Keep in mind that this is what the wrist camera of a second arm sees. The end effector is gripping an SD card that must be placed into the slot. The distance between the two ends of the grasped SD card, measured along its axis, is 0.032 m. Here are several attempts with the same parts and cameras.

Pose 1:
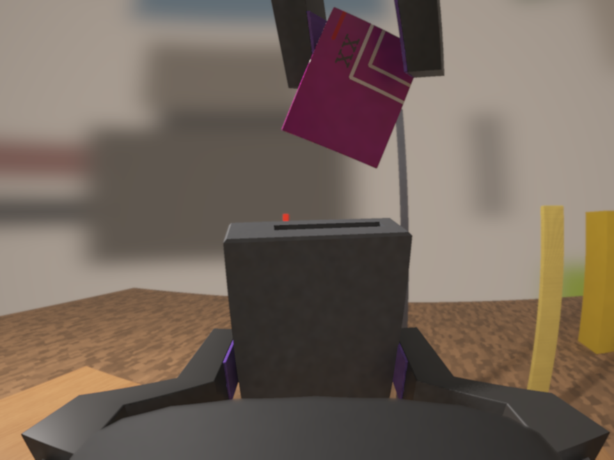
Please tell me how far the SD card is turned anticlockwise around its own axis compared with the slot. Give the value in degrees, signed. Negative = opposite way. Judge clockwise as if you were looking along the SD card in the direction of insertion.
0

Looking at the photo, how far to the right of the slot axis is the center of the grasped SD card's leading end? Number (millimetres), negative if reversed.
-0.1

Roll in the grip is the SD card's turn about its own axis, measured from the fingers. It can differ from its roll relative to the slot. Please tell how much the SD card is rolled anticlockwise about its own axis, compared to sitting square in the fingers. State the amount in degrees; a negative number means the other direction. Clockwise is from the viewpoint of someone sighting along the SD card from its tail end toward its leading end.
35

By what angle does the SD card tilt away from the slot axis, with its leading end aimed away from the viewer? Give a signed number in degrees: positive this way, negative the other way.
-4

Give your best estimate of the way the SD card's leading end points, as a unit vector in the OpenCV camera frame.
[-0.37, 0.90, 0.22]

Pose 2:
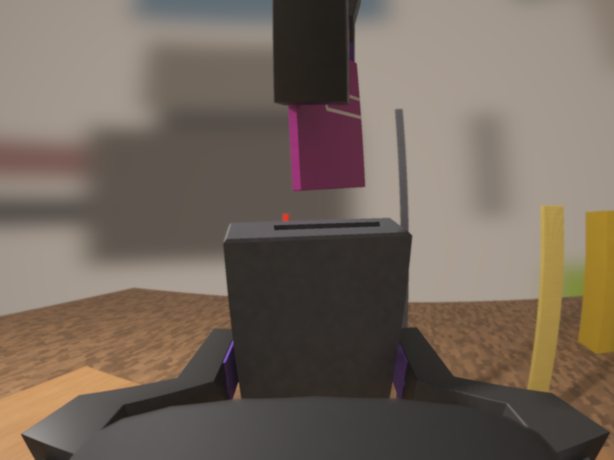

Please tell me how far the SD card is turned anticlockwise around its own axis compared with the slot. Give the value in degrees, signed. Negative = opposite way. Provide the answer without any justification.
43

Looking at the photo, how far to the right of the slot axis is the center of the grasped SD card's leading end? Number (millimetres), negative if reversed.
0.7

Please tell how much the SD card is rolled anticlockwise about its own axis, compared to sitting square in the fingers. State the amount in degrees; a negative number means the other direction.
-30

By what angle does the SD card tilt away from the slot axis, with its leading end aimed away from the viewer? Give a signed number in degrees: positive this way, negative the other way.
-10

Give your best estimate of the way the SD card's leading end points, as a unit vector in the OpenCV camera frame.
[0.05, 0.99, 0.12]

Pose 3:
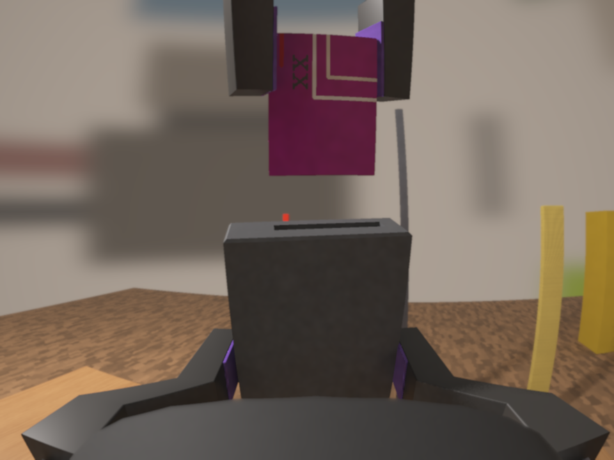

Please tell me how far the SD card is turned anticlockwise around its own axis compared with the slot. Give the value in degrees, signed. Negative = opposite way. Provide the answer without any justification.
-1

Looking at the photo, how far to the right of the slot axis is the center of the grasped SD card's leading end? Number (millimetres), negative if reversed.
-1.8

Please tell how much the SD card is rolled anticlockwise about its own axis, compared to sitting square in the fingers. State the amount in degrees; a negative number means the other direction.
-13

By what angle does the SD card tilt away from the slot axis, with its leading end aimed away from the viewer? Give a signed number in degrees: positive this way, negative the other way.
0

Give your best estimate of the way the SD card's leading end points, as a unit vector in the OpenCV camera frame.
[-0.01, 0.96, 0.28]
